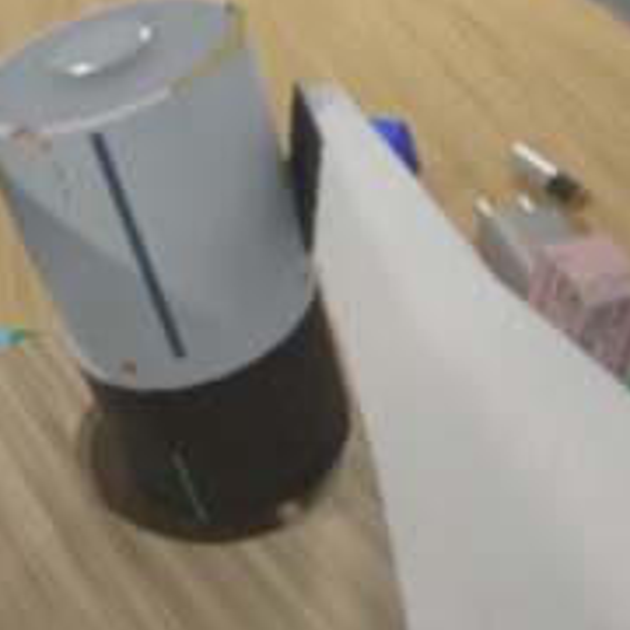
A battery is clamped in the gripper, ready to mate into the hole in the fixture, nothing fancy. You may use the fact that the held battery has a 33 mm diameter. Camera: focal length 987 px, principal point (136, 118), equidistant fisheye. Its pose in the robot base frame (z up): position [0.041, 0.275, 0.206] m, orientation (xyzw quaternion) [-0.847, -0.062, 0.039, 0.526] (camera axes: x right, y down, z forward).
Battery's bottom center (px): (238, 433)
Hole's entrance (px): (209, 442)
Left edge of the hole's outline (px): (89, 432)
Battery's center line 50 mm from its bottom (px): (131, 138)
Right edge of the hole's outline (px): (330, 449)
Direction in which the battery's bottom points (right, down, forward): [0.30, 0.85, 0.42]
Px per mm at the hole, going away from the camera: 4.7
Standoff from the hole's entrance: 4.9 mm
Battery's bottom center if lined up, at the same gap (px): (211, 419)
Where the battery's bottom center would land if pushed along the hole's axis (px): (236, 457)

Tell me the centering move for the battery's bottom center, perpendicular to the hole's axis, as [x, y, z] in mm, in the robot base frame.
[-4.2, 2.5, 0.0]

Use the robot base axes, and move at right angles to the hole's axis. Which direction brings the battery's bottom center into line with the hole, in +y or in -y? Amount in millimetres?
+y, 2.5 mm

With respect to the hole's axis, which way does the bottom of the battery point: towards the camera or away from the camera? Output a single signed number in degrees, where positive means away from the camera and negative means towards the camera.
2

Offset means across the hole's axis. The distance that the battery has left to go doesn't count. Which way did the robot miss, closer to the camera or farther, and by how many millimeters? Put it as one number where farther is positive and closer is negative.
-2.6 mm

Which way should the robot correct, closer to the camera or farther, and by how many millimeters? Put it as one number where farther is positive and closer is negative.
+2.6 mm

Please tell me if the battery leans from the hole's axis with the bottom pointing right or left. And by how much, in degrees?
Right, 18°

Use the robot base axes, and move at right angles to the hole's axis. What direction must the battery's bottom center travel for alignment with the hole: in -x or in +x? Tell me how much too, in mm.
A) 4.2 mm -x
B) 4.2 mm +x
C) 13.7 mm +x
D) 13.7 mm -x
A
